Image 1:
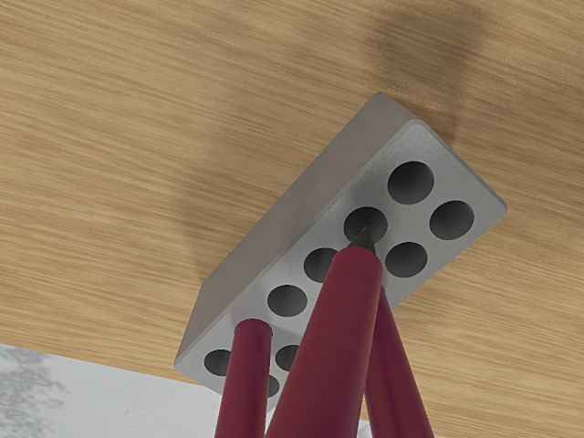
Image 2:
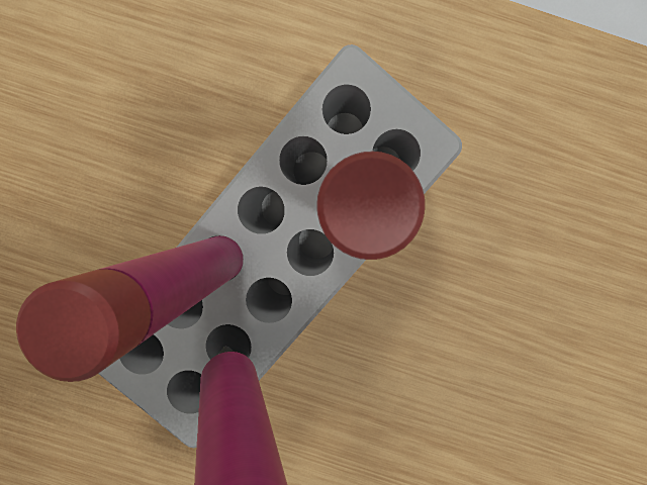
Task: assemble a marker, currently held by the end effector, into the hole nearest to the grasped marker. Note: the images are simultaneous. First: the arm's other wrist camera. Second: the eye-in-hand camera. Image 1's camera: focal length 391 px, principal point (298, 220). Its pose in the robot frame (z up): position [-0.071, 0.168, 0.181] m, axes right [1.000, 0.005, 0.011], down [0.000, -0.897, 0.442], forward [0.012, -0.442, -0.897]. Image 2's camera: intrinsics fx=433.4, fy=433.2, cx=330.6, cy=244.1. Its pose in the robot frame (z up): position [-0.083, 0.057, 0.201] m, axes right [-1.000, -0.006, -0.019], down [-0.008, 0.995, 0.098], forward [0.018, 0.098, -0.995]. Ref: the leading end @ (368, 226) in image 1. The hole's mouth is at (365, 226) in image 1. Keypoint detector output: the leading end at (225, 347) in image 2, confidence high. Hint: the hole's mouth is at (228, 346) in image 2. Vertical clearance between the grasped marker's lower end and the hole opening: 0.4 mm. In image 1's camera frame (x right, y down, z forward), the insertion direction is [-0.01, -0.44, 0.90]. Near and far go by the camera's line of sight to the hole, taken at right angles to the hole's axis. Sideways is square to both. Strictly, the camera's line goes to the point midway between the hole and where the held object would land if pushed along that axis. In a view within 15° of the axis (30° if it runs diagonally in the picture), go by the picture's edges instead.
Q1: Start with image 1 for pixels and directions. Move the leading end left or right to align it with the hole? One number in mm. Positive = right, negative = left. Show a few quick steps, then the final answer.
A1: Leading end at (368, 226), hole at (365, 226)
Gap along the axis ≈ 0.4 mm
Pushed straight in, it lands at (367, 226)
Its miss has a component of 2.5 px right
Scale that way ≈ 2.89 px/mm
Offset = 2.5 / 2.89 = 0.9 mm
So: -0.9
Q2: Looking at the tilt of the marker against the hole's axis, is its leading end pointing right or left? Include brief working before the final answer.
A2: Leading end at (368, 226)
50 mm back along its center line: (342, 320)
If it were straight, that would be at (404, 323)
The difference has a component of 56.7 px left
At about 4.22 px/mm, that's 56.7 / 4.22 = 13.4 mm
Its tail end leans asin(13.4 / 50) = 16° that way, so its leading end points right
So: Right
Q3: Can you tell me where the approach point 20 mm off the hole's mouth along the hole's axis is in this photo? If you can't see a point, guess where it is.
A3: (376, 256)
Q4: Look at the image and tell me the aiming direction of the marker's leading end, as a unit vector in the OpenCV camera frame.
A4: [0.27, -0.44, 0.86]
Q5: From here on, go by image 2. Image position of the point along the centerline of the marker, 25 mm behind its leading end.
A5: (228, 375)
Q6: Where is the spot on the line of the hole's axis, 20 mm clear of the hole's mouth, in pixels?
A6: (211, 369)
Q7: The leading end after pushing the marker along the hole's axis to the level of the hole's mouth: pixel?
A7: (226, 347)
